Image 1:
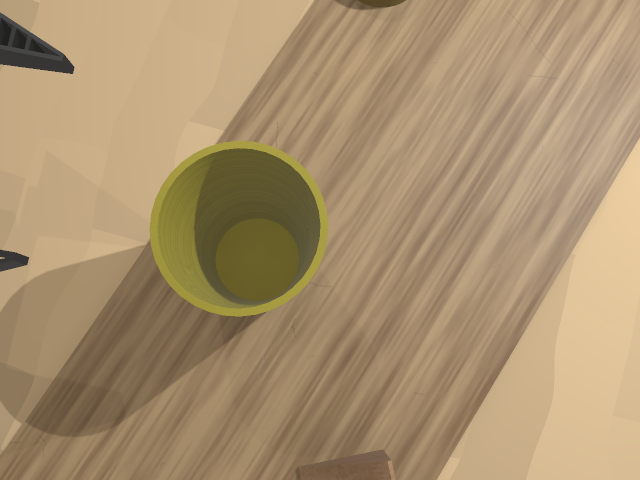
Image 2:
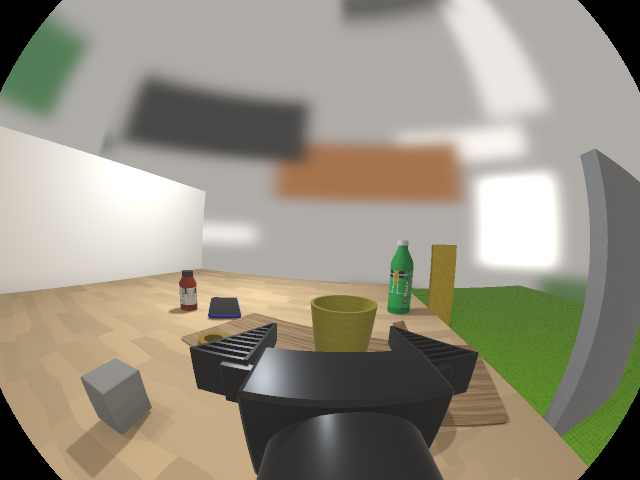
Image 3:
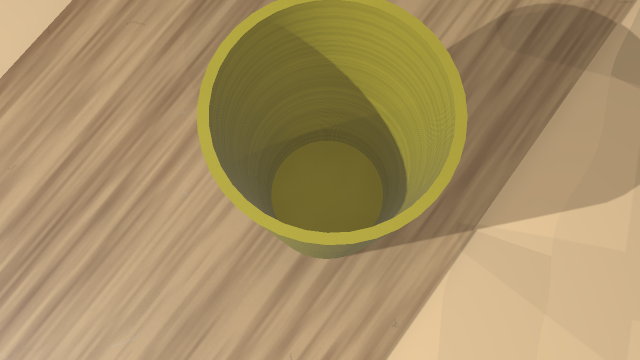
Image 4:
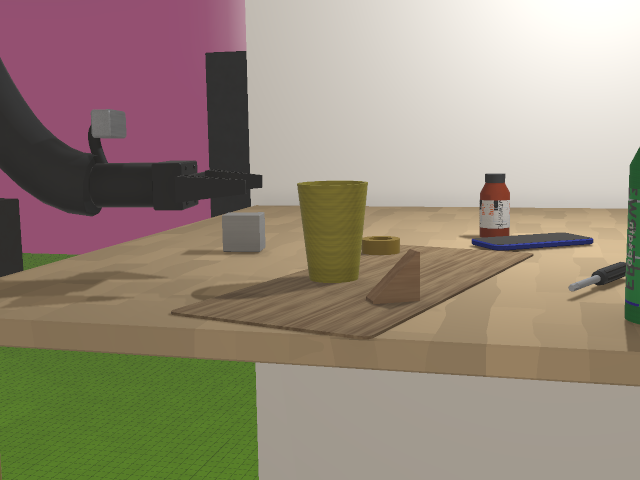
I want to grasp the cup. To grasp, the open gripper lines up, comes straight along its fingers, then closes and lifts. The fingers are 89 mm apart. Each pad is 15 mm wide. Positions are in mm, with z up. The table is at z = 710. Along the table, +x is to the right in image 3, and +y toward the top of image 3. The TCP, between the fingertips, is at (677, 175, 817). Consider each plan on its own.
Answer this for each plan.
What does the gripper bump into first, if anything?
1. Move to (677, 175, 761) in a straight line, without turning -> Nothing
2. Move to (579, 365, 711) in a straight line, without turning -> The cup
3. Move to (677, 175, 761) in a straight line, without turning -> Nothing
